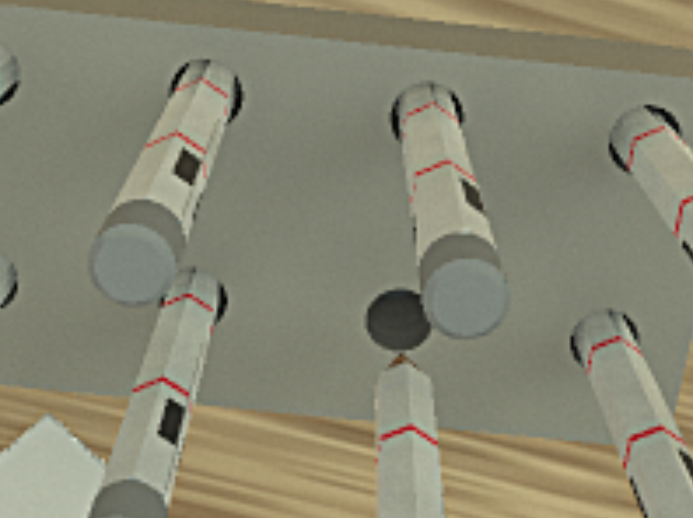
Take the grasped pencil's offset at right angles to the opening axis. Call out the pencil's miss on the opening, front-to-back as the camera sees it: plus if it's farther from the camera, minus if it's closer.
+1.4 mm
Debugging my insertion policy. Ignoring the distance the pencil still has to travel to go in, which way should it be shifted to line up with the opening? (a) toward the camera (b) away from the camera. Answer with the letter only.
a
